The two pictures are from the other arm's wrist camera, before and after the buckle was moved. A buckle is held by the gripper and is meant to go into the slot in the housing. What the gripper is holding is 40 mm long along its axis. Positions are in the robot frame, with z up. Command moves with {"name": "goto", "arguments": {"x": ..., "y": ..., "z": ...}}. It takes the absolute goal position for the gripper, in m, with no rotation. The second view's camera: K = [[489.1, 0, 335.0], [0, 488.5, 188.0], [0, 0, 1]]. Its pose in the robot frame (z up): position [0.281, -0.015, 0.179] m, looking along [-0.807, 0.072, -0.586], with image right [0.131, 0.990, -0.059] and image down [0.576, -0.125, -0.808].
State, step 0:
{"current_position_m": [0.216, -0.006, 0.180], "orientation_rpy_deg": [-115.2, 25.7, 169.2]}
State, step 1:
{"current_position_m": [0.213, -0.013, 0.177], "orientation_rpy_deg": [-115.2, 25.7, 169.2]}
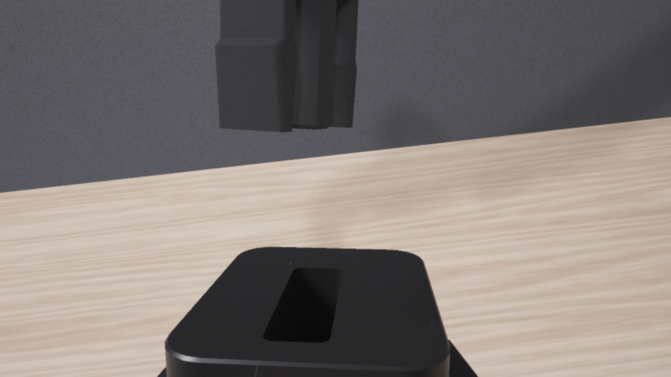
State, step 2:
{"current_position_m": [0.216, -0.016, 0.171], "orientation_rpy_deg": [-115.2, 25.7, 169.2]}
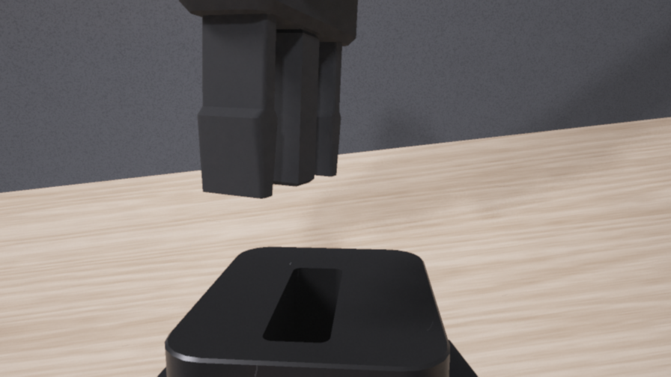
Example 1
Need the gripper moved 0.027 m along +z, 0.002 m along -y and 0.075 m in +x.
{"name": "goto", "arguments": {"x": 0.291, "y": -0.018, "z": 0.198}}
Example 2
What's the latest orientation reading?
[-115.2, 25.7, 169.2]
